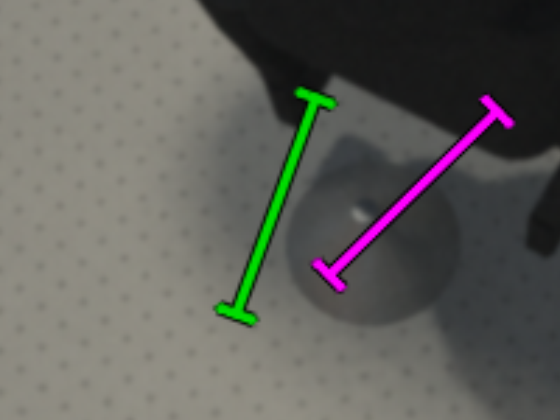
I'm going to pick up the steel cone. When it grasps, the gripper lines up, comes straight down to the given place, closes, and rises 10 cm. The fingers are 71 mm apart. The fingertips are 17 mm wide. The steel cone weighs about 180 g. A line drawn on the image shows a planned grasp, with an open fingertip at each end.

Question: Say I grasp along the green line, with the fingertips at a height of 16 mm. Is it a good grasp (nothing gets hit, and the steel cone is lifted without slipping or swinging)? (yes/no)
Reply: no
